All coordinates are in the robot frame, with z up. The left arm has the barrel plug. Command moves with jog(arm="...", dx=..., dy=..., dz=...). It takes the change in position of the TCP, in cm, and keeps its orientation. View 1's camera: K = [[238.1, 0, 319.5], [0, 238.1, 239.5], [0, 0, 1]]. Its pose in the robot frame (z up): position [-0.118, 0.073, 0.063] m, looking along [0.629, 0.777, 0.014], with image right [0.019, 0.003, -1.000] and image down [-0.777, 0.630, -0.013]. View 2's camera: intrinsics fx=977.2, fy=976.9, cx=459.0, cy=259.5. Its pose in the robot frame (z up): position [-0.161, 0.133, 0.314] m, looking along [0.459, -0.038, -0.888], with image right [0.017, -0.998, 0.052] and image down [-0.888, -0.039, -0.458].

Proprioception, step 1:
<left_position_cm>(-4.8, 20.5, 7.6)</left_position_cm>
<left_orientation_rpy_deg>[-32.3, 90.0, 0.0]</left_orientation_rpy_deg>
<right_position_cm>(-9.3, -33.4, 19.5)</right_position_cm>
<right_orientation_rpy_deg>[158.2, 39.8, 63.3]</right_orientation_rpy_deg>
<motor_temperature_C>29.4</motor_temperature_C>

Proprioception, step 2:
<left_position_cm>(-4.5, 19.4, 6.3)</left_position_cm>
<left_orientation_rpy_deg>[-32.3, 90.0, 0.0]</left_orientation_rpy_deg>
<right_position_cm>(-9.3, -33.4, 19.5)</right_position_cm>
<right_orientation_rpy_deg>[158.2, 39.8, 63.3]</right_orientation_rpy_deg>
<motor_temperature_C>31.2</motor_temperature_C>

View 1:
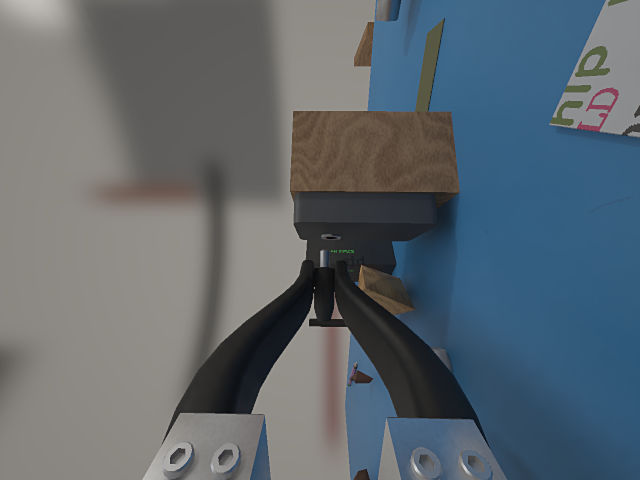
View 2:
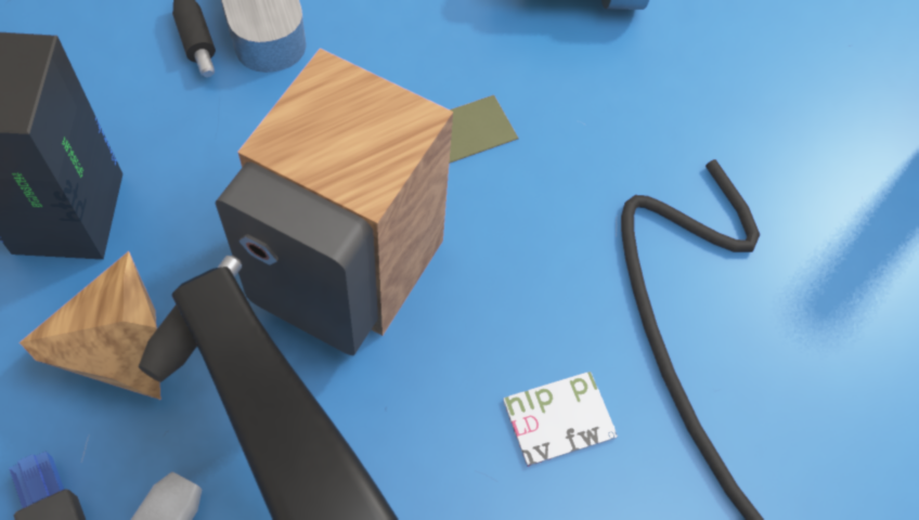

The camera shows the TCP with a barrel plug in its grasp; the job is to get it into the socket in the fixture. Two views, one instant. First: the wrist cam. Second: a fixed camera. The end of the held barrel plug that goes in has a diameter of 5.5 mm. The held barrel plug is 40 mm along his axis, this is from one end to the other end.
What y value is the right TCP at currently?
-33.4 cm
